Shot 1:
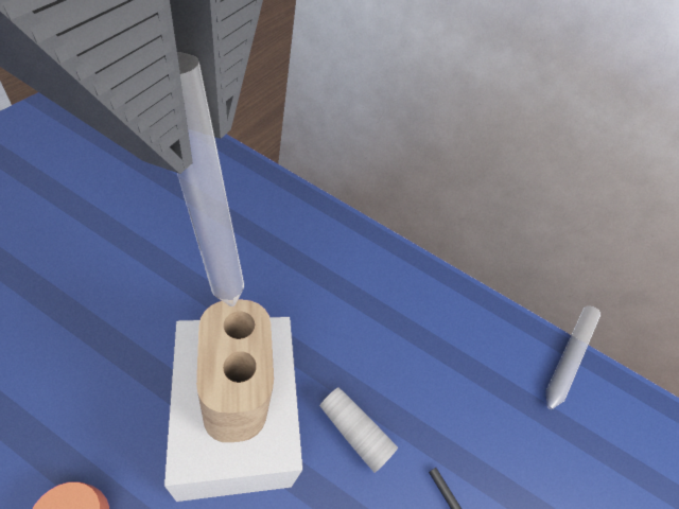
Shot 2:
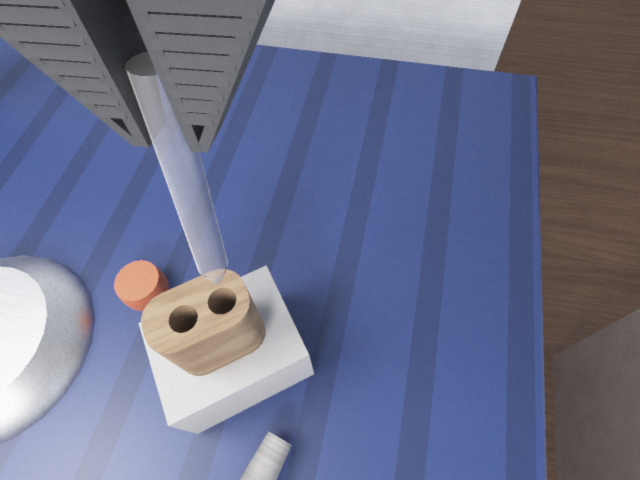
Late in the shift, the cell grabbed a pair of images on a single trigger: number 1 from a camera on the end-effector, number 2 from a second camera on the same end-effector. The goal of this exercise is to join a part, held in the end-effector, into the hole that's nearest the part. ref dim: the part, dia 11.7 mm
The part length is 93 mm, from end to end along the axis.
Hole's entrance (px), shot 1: [239, 324]
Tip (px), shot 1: [231, 303]
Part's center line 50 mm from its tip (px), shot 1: [207, 205]
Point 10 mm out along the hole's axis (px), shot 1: [239, 313]
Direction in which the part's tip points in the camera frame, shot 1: [-0.03, 0.67, 0.74]
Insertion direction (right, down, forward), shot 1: [-0.19, 0.57, 0.80]
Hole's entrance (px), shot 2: [222, 300]
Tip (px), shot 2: [217, 280]
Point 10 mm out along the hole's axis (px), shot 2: [216, 292]
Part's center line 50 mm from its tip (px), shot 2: [190, 193]
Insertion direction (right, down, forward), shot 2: [0.04, 0.48, 0.88]
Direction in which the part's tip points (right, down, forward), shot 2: [-0.02, 0.63, 0.77]
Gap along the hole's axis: 13.3 mm
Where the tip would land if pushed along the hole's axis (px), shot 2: [225, 292]
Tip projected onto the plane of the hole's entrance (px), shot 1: [232, 319]

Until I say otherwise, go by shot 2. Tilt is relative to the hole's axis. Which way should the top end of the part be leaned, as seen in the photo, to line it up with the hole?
Left

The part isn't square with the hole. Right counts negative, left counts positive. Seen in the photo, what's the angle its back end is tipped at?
-3°

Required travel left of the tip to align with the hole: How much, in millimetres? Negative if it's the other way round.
1.1

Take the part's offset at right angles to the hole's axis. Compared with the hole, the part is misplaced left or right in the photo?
Right

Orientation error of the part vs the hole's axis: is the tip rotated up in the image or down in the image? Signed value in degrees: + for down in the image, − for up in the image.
11

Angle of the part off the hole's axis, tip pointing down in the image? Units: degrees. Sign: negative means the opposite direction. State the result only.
11

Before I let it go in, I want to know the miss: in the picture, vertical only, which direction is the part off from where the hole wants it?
Up
